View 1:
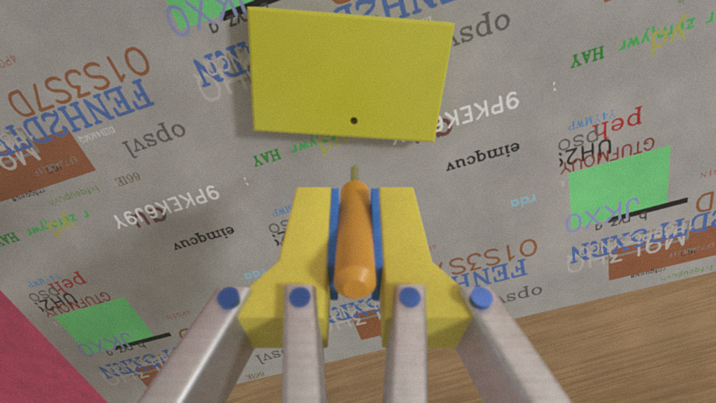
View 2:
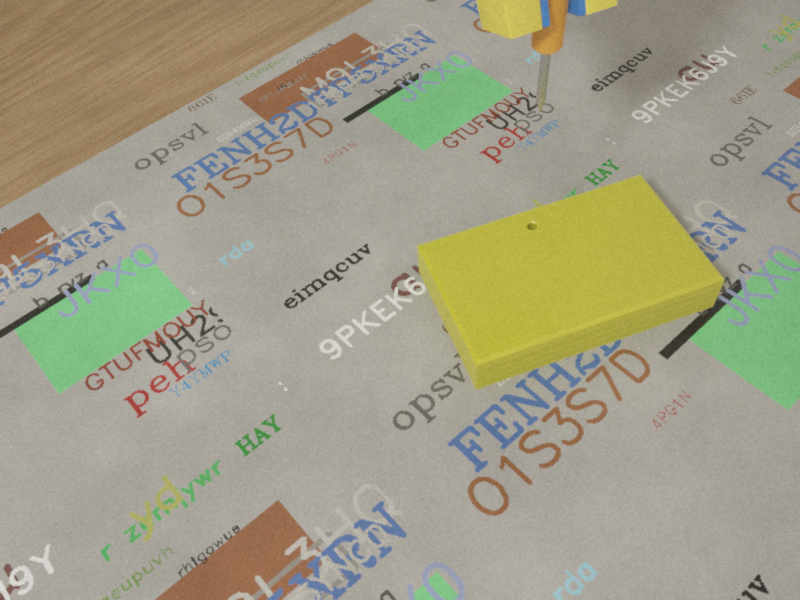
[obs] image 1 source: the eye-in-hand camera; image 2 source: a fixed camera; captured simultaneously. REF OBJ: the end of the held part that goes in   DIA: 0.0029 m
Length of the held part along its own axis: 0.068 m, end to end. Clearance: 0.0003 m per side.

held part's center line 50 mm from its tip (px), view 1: [354, 239]
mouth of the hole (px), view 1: [353, 121]
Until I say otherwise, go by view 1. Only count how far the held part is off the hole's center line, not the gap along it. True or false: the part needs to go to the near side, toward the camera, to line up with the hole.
True
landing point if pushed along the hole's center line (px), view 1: [353, 126]
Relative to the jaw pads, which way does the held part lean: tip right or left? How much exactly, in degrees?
0°
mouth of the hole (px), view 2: [532, 225]
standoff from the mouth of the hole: 49.5 mm
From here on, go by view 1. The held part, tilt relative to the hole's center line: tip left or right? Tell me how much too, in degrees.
right, 1°
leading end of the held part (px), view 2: [539, 111]
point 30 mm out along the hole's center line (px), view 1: [354, 141]
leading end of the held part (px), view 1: [354, 164]
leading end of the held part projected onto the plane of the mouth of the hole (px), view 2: [528, 221]
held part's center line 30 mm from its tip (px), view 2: [549, 24]
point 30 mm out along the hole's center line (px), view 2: [538, 163]
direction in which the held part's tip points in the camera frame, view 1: [0.00, -0.46, 0.89]
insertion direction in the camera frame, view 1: [-0.01, -0.46, 0.89]
